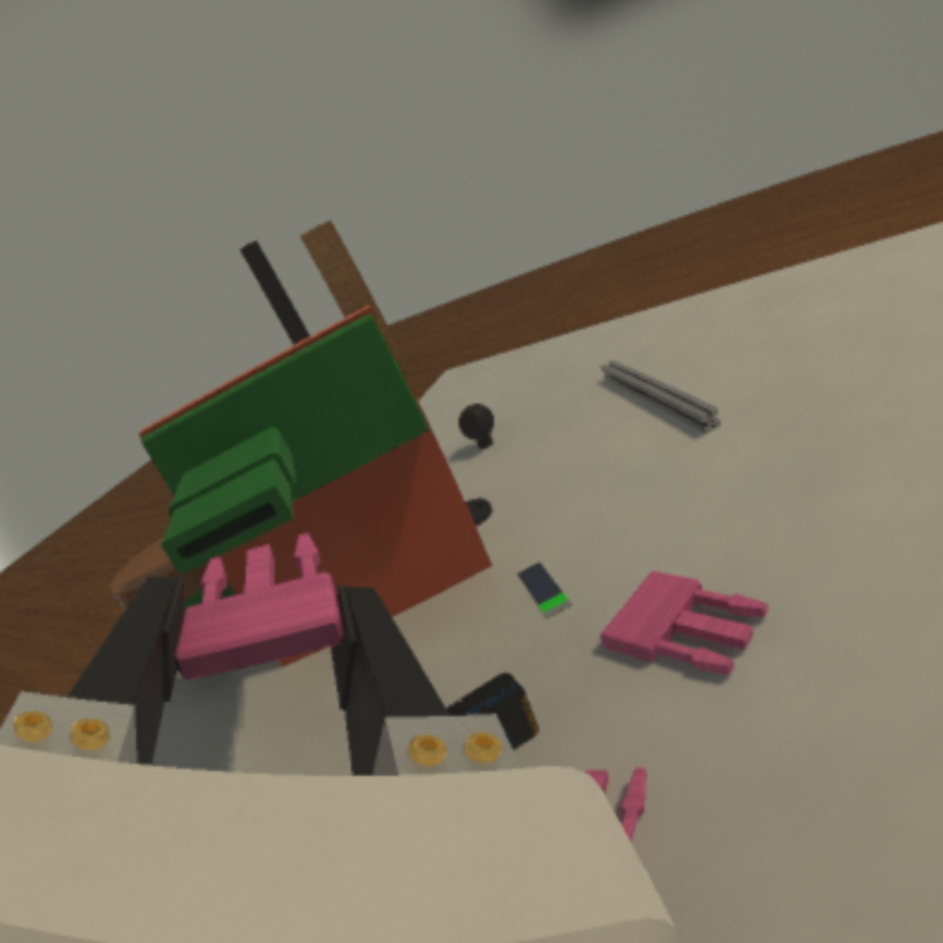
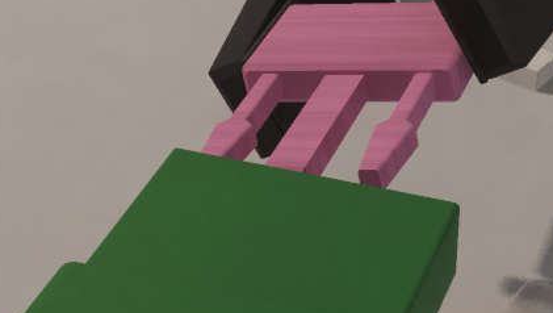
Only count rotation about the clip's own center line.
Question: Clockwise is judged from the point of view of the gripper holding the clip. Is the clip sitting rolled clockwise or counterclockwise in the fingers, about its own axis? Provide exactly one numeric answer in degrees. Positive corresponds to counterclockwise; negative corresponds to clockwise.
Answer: 20
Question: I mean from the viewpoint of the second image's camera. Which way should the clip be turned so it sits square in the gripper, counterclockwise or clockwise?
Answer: Counterclockwise
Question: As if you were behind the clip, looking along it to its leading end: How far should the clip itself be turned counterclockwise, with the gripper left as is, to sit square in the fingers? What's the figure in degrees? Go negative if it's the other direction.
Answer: -20
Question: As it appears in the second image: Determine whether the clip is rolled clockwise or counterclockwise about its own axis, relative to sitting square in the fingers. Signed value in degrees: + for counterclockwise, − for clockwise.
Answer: -20
